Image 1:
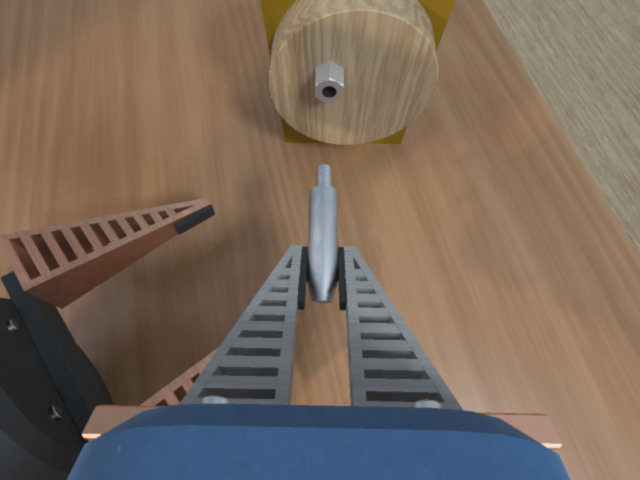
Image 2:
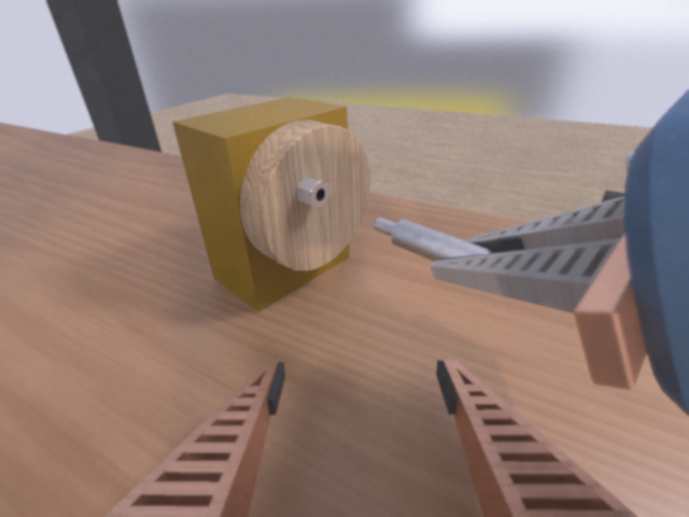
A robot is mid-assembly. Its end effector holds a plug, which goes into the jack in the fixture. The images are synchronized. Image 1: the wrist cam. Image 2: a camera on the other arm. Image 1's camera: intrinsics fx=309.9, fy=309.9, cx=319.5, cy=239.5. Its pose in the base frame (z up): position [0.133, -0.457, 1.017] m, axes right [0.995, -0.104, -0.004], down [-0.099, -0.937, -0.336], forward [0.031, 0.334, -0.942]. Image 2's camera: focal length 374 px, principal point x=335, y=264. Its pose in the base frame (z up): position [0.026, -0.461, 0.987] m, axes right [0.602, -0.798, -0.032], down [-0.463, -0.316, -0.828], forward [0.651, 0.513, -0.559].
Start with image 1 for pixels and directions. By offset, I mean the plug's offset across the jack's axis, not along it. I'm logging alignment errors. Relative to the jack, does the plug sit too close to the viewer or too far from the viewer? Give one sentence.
It sits too far from the viewer.
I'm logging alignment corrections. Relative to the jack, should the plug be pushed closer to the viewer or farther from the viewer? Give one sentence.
It should be pushed closer to the viewer.
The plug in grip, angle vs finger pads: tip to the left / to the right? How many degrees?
0°
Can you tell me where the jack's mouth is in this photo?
x=329, y=91
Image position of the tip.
x=324, y=166
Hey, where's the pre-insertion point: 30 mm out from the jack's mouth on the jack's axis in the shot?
x=328, y=154
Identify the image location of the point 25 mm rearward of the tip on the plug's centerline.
x=323, y=228
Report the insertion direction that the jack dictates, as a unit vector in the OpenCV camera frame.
[0.02, -0.94, 0.34]
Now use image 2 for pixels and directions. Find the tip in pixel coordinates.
x=376, y=223
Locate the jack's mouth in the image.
x=320, y=194
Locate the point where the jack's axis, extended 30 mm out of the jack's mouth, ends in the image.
x=372, y=214
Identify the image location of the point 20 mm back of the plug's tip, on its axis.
x=419, y=240
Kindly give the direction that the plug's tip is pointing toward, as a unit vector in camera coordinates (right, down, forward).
[-0.72, -0.37, 0.59]
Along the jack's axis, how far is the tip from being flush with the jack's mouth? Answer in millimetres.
34 mm
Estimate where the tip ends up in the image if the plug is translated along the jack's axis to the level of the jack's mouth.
x=318, y=200
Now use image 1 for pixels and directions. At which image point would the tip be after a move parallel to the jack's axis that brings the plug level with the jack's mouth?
x=325, y=96
